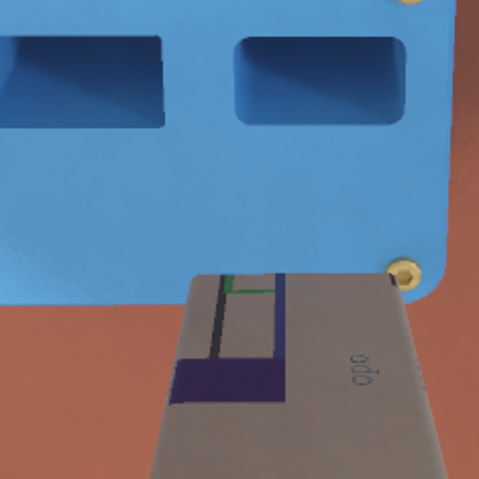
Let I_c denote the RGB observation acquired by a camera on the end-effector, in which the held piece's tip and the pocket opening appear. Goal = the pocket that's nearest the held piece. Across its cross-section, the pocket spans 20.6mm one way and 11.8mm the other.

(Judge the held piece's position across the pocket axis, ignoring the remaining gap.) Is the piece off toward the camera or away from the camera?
away from the camera
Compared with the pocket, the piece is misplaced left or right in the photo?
Left
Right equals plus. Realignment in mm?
3.0 mm
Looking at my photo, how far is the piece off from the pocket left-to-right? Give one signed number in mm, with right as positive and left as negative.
-3.0 mm
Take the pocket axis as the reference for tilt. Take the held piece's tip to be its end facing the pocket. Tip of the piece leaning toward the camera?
No
